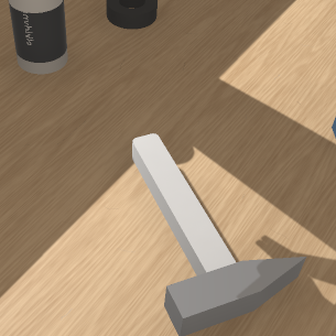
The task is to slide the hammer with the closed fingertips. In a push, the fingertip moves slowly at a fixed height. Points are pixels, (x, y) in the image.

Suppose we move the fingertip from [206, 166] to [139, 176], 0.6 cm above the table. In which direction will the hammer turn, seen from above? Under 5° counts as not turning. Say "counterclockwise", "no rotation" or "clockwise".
counterclockwise
